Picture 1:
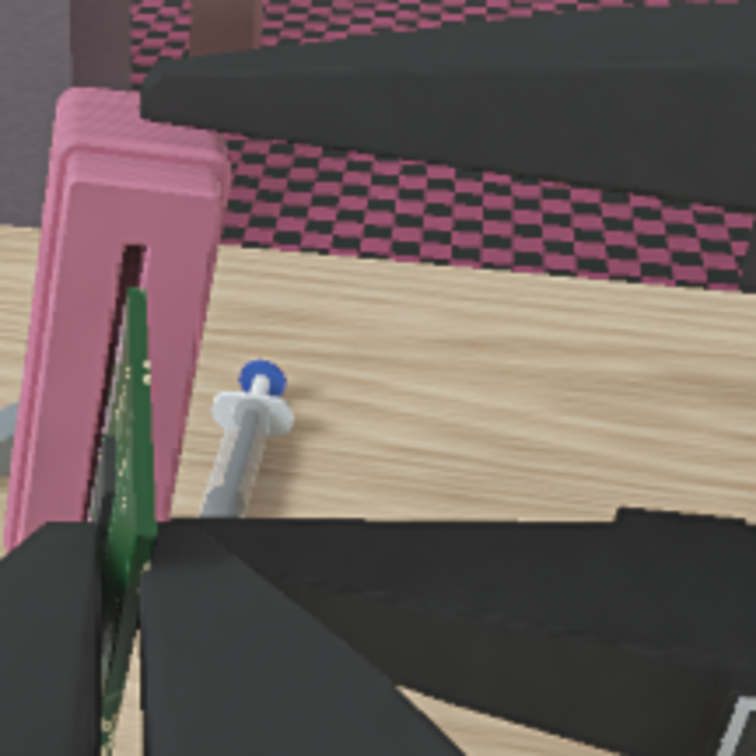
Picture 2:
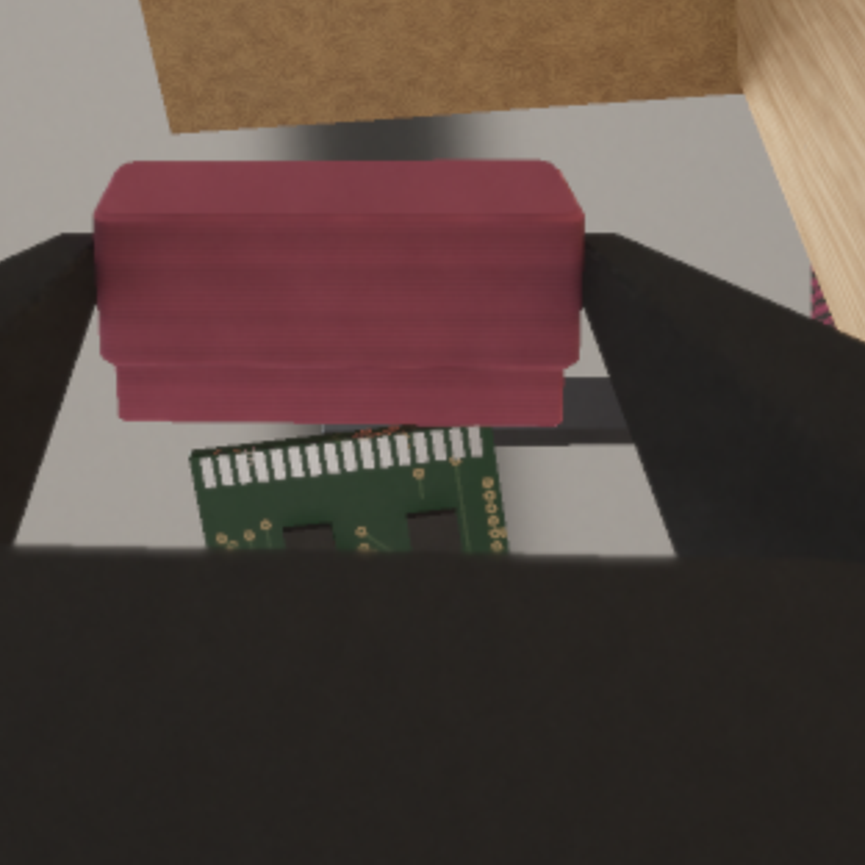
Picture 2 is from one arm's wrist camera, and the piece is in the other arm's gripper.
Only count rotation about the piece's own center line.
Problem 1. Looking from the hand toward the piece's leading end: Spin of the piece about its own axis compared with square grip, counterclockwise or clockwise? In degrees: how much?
clockwise, 9°

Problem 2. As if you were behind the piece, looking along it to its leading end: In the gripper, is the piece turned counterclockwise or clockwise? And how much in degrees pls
clockwise, 9°

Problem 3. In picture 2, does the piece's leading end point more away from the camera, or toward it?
toward

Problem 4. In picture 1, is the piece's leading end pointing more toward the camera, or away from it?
away
